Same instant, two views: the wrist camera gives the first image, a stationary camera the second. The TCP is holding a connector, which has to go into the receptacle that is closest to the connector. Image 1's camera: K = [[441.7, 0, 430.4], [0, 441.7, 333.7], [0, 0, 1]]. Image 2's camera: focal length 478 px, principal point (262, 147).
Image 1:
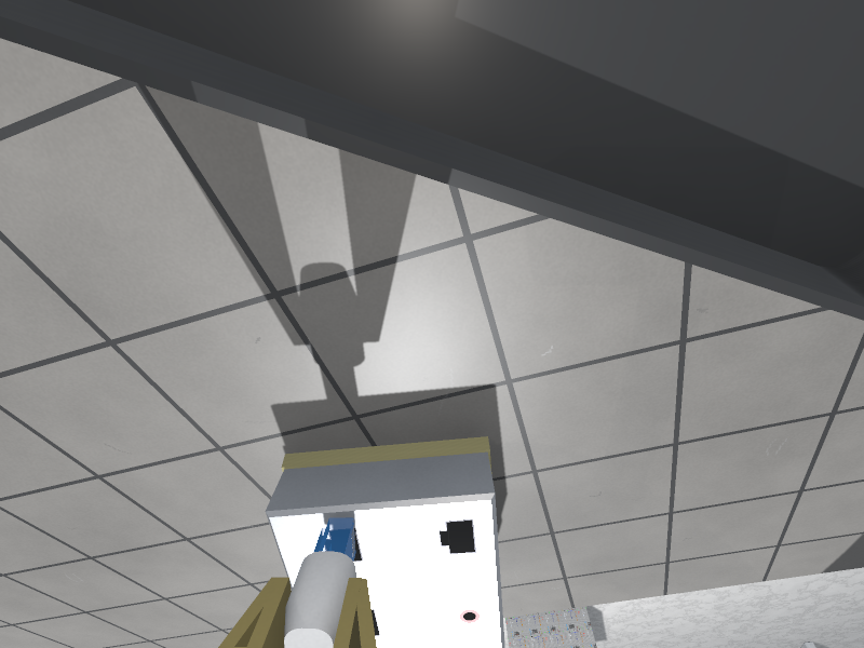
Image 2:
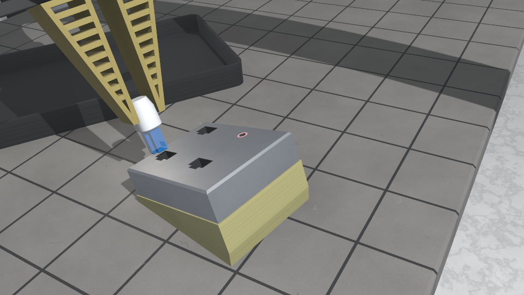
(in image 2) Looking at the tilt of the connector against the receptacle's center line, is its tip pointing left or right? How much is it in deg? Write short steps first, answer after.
Tip at (159, 149)
30 mm back along its center line: (138, 104)
If it were straight, that would be at (141, 104)
The difference has a component of 2.5 px left
At about 1.77 px/mm, that's 2.5 / 1.77 = 1.4 mm
Its rear end leans asin(1.4 / 30) = 3° that way, so its tip points right
=> Right, 3°
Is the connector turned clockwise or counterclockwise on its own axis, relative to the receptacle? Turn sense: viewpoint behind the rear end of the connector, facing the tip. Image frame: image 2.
Clockwise
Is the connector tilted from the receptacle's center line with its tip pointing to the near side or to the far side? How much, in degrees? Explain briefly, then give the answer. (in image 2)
If it were straight, the connector would be seen about 70° from end-on
It's seen about 76° from end-on
Its rear end leans 76 - 70 = 6° to the far side, so its tip points to the near side
=> Near side, 6°
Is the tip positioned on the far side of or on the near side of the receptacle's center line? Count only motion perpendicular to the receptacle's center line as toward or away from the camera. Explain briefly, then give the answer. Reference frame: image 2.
Image 2: tip at (159, 149), receptacle at (166, 155)
Image 1: tip at (342, 534), receptacle at (346, 545)
Let g be the gap along the axis, d the offset away from image 2's camera, and s the offset to the right in image 2
s ≈ -2.3 mm
In image 2 it looks 4.2 mm out along the axis: 0.93 g + 0.36 d = 4.2
In image 1 it looks -2.5 mm out along the axis: 0.76 g - 0.64 d + 0.08 s = -2.5
Solving: g = 2.1 mm, d = 6.2 mm
=> Far side
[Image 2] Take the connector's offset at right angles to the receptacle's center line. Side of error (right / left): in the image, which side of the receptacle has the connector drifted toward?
Left
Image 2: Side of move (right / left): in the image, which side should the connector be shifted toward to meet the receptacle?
Right
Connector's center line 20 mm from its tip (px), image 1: (325, 597)
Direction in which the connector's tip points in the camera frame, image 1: [0.01, -0.29, 0.96]
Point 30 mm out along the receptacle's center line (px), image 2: (147, 109)
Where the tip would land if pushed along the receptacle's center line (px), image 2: (161, 153)
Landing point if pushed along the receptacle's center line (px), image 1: (344, 528)
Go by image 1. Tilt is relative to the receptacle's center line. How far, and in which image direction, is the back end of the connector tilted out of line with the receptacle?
2° to the left
